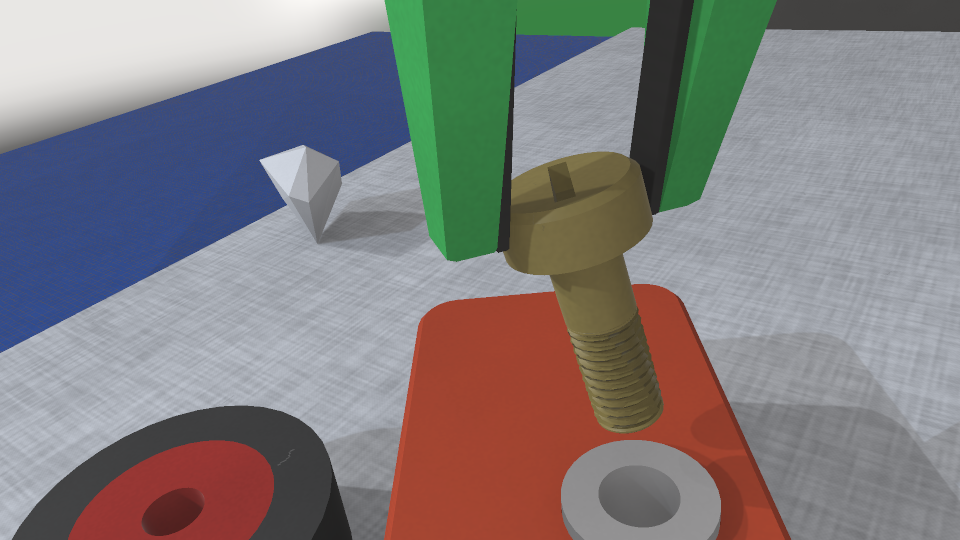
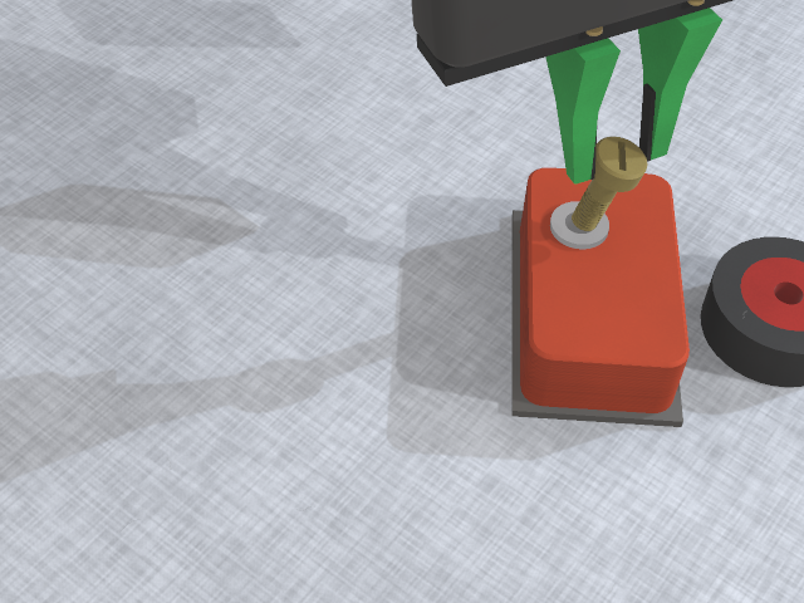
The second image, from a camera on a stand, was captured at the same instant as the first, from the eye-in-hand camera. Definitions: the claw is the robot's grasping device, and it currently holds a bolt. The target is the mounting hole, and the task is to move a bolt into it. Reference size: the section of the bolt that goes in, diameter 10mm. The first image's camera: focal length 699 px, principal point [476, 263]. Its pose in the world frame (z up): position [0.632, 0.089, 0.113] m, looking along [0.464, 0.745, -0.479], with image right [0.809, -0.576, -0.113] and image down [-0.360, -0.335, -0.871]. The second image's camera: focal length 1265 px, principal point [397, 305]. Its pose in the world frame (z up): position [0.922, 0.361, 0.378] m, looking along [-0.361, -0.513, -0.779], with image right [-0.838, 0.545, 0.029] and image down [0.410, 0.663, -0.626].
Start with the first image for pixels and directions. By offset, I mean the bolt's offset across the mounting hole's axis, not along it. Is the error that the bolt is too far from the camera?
Yes
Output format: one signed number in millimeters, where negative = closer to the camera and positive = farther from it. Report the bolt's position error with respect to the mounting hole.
7.2
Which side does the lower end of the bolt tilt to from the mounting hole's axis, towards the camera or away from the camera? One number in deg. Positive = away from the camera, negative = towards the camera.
-1
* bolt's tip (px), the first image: [629, 411]
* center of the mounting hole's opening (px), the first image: [638, 494]
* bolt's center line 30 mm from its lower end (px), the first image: [574, 226]
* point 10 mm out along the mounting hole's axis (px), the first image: [638, 441]
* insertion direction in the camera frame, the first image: [0.11, 0.87, 0.48]
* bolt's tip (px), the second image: [584, 221]
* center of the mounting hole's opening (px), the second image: [580, 222]
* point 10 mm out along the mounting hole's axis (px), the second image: [584, 204]
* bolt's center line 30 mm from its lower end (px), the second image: [615, 167]
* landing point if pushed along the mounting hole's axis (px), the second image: [580, 237]
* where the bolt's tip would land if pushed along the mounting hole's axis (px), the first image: [630, 456]
